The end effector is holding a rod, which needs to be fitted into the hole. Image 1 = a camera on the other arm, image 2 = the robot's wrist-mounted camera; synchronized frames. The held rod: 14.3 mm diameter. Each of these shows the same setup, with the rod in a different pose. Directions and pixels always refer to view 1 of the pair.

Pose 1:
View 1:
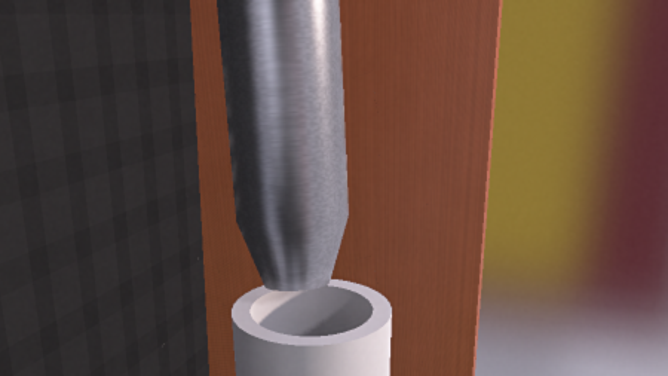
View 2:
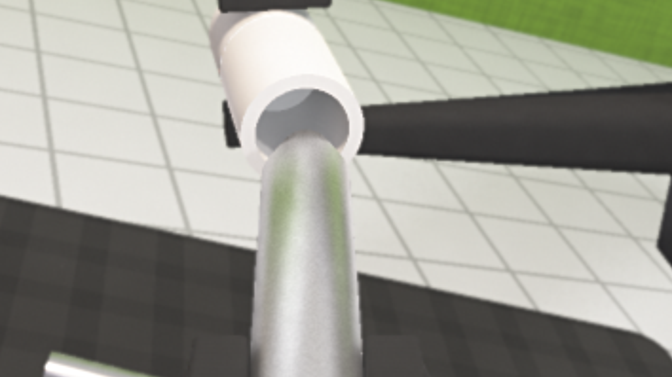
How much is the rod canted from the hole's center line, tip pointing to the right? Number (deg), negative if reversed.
2.5

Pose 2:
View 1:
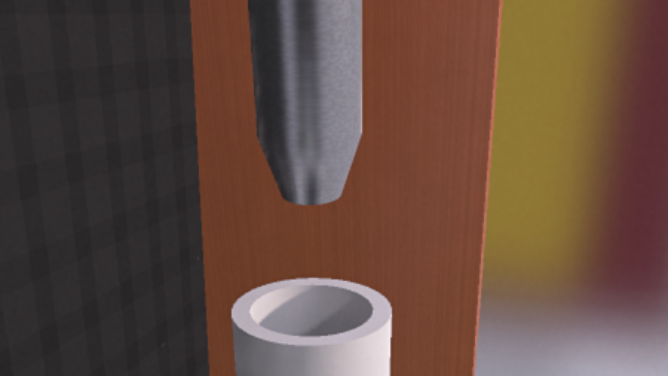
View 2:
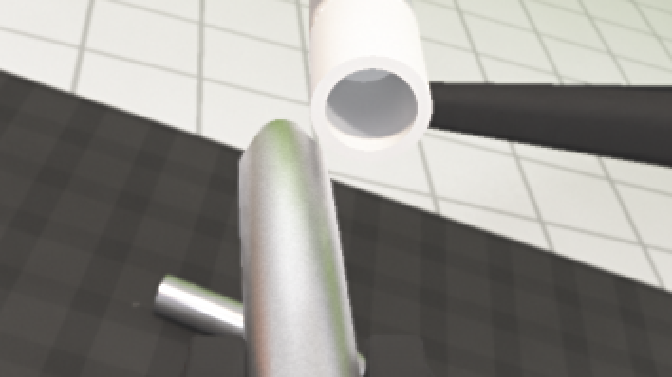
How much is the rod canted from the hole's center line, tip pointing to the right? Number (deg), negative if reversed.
1.0

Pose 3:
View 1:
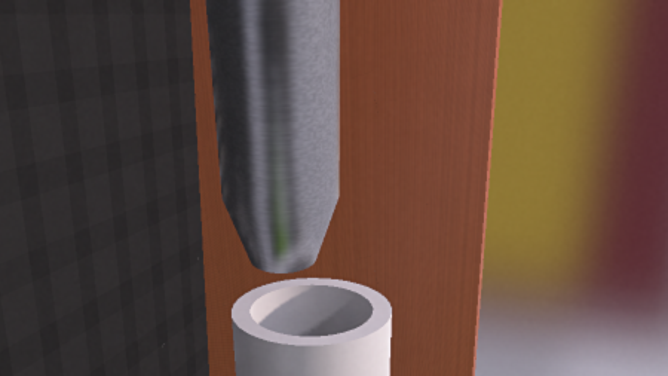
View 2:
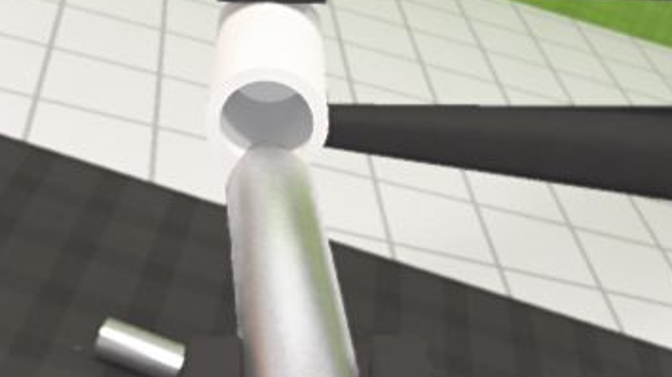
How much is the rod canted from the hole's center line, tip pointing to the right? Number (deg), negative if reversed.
0.2

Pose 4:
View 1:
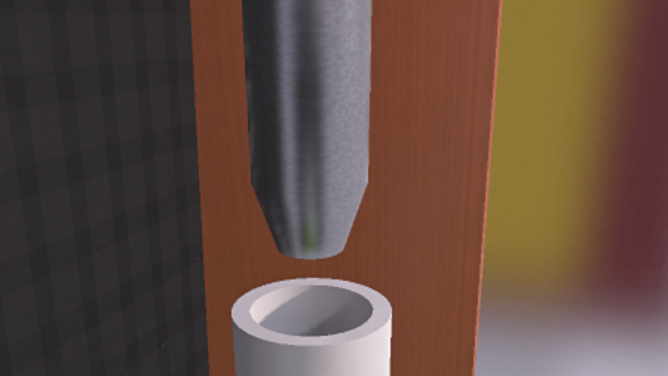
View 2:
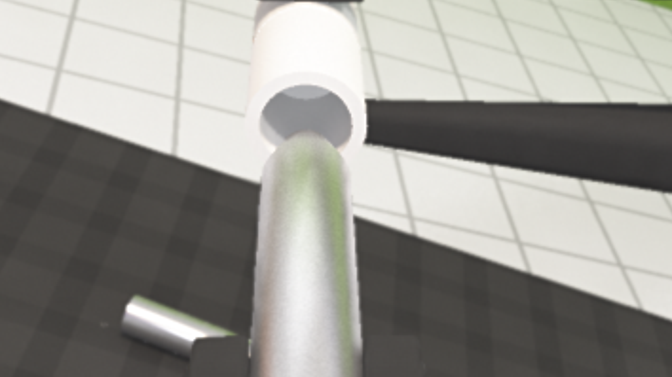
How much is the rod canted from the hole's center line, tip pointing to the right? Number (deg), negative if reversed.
0.0
